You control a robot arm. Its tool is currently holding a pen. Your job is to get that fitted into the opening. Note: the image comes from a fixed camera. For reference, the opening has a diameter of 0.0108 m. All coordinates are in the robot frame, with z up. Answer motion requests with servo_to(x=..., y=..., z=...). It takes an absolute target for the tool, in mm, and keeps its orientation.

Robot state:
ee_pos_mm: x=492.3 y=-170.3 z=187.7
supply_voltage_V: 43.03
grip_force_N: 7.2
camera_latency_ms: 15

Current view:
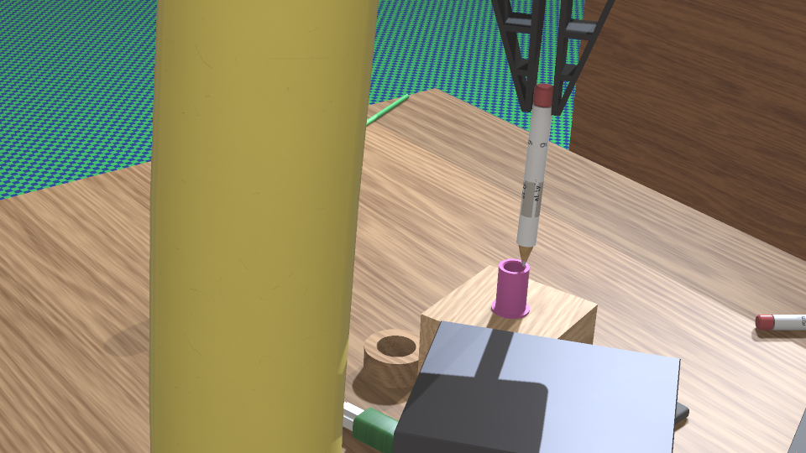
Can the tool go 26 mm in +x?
servo_to(x=518.3, y=-170.3, z=187.7)

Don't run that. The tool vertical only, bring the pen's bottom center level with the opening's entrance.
servo_to(x=492.3, y=-170.3, z=186.5)

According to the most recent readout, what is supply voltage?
43.03 V
